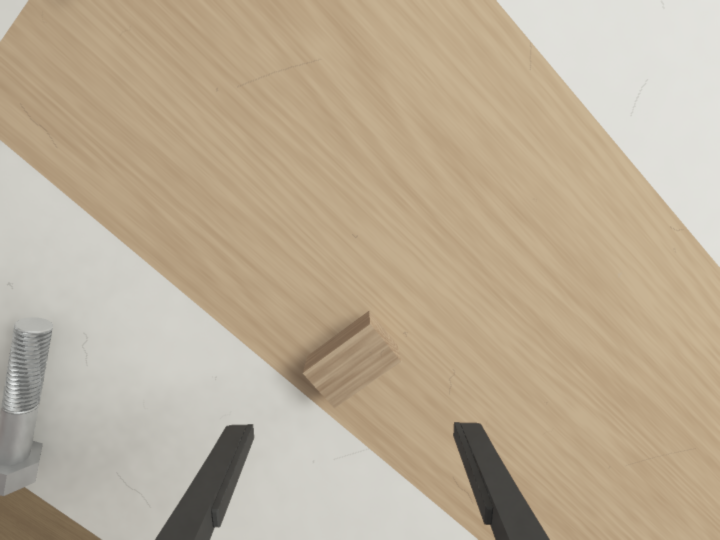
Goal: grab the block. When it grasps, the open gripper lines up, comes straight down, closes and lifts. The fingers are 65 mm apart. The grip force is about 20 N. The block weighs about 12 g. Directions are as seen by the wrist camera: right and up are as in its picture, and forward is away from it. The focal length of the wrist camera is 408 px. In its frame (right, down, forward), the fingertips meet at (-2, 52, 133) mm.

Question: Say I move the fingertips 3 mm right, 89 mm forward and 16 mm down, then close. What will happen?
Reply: A finger catches its edge, and pushes it aside.

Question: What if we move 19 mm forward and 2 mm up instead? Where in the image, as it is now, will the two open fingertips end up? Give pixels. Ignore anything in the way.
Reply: (267, 405) and (441, 403)

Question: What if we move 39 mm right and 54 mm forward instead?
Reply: (369, 383) and (510, 382)

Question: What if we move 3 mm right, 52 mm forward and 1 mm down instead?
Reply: (290, 386) and (433, 385)

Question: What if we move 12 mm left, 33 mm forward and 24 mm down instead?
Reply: (246, 458) and (406, 456)

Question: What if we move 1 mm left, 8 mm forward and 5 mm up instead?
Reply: (257, 406) and (445, 404)

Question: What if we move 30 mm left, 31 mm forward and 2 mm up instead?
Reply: (200, 395) and (362, 393)

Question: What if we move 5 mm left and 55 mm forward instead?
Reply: (274, 383) and (414, 382)
